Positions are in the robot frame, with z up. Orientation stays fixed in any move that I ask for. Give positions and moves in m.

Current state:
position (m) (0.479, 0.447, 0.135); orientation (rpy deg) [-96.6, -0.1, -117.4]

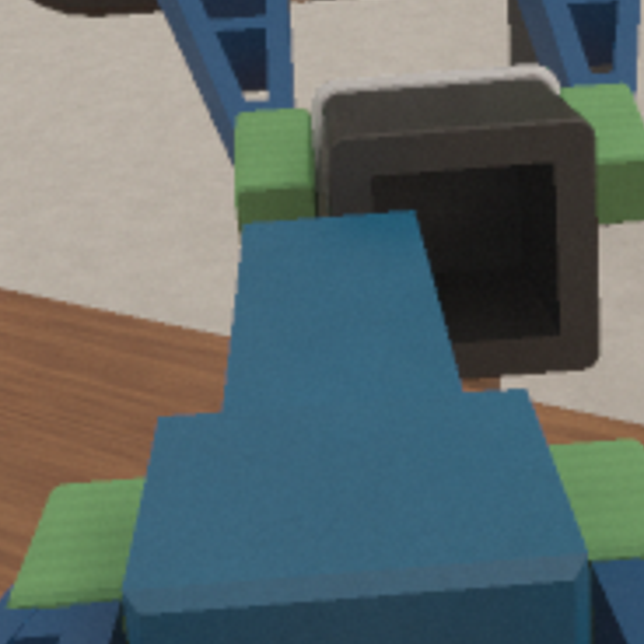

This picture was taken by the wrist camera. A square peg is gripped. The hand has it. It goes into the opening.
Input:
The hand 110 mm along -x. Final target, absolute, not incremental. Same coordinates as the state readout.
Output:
(0.369, 0.447, 0.135)
